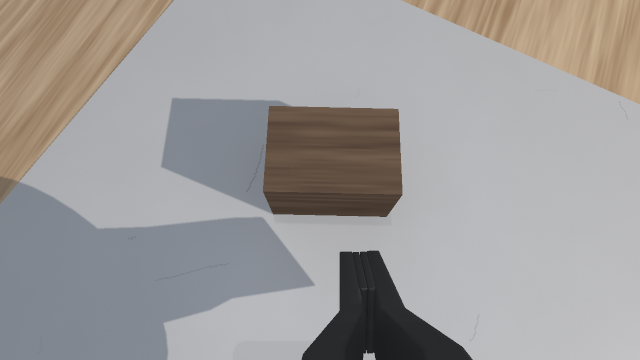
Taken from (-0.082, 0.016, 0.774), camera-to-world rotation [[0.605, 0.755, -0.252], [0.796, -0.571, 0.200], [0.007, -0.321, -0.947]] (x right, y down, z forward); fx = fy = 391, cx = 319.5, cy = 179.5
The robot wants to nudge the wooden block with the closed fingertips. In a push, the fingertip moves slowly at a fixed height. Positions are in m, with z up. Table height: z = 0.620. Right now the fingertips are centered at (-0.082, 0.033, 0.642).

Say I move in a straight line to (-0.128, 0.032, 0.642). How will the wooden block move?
It slides, and turns clockwise by about 35° (seen from above).
